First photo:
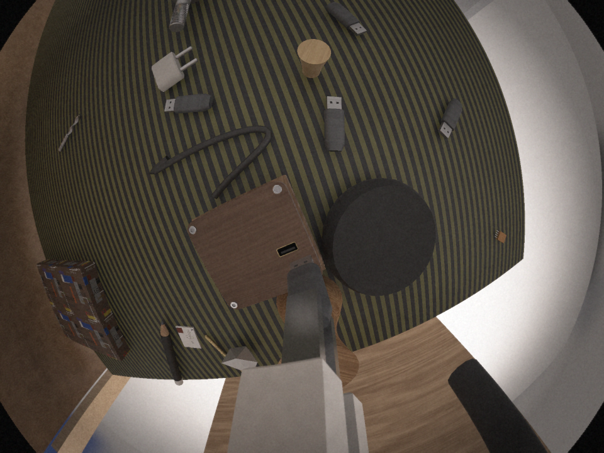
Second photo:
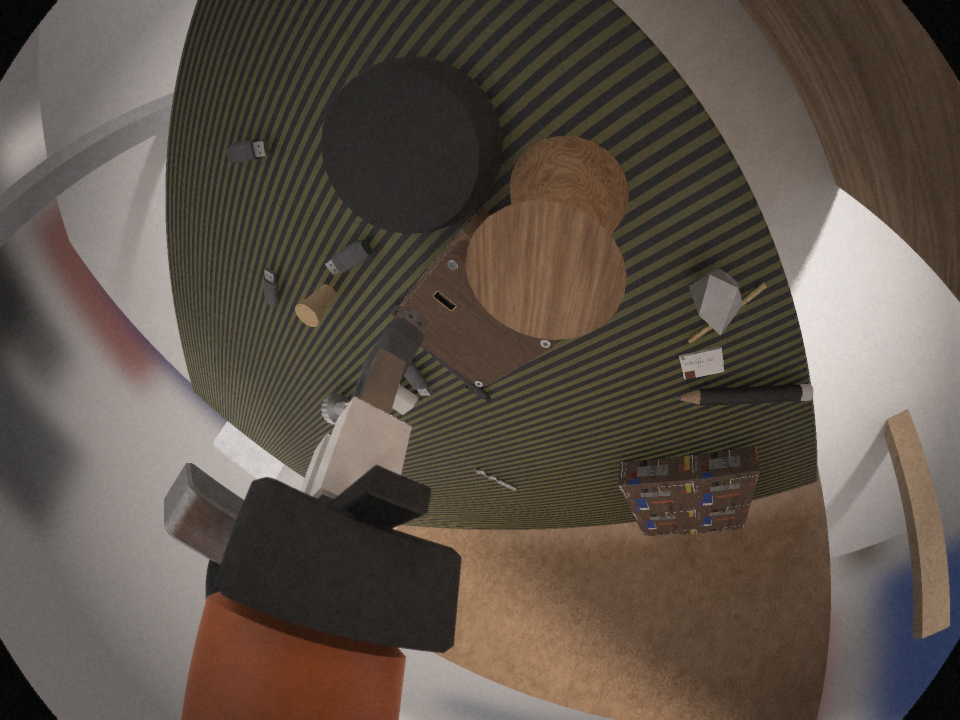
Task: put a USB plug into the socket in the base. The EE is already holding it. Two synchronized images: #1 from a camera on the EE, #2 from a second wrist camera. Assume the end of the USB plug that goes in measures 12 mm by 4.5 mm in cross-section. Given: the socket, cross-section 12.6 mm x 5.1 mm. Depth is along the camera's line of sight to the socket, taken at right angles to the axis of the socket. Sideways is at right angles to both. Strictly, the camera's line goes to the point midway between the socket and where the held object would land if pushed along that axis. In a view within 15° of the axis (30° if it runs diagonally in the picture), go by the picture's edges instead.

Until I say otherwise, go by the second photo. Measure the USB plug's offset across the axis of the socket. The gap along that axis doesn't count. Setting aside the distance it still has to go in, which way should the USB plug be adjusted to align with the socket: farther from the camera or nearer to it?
Farther

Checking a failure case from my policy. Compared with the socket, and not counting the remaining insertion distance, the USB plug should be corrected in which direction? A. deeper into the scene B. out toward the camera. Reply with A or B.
A

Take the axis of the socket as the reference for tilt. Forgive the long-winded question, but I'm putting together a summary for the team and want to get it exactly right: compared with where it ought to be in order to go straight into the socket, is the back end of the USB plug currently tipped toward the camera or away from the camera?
Toward

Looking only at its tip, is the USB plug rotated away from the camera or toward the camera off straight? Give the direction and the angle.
Away from the camera, 8°

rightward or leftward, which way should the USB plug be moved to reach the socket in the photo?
rightward
